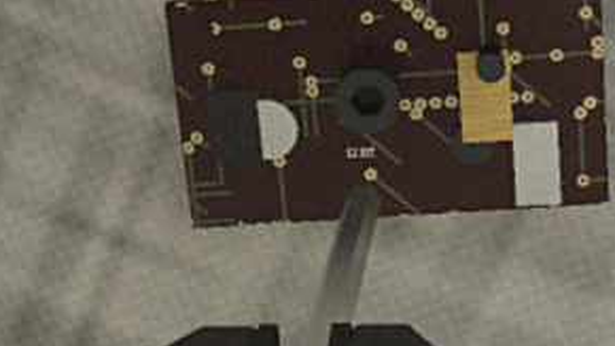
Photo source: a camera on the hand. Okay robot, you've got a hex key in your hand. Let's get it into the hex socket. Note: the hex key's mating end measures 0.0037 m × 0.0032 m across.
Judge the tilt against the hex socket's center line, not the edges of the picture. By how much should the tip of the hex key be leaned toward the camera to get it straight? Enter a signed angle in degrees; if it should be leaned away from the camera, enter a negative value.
2°
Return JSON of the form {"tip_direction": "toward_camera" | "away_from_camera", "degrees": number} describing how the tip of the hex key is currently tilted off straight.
{"tip_direction": "away_from_camera", "degrees": 2}
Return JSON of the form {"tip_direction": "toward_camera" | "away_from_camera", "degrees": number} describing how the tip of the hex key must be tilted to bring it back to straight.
{"tip_direction": "toward_camera", "degrees": 2}
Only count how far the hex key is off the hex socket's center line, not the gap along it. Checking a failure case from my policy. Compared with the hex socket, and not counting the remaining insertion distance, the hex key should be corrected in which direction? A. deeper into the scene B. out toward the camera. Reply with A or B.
B
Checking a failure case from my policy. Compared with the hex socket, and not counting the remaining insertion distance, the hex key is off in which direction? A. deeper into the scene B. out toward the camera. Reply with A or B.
A
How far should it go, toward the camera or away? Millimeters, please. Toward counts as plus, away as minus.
+6 mm
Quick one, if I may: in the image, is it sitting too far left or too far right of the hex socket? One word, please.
right
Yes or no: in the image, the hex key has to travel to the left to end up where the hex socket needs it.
Yes
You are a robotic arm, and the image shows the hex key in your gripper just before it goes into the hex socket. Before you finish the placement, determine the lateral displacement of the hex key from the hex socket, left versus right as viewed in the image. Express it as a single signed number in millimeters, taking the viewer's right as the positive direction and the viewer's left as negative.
+1 mm
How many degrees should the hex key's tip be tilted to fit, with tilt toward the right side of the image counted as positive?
-2°
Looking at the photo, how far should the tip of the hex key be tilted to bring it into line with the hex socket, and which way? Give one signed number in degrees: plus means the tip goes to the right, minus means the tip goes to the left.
-2°
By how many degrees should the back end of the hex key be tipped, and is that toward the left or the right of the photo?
2°, toward the right.
